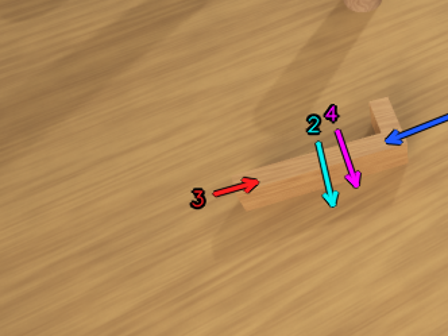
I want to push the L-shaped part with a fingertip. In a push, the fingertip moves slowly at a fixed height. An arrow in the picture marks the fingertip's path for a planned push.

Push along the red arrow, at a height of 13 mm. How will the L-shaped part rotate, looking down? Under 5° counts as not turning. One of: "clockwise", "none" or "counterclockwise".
none
